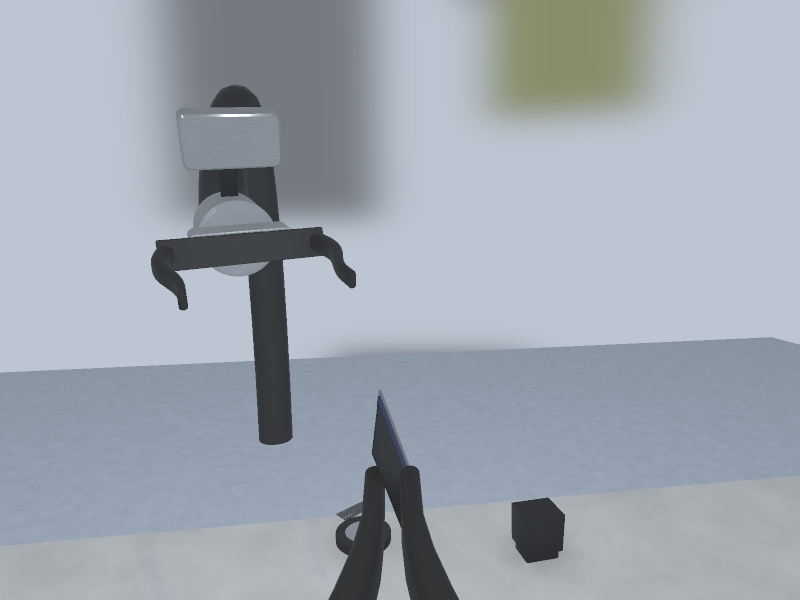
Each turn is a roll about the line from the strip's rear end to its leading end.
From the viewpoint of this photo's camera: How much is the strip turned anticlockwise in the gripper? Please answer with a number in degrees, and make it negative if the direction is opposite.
18

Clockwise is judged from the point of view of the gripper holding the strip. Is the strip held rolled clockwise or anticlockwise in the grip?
anticlockwise

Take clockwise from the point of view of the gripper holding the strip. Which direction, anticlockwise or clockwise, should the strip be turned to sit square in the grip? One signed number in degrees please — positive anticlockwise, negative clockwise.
-18
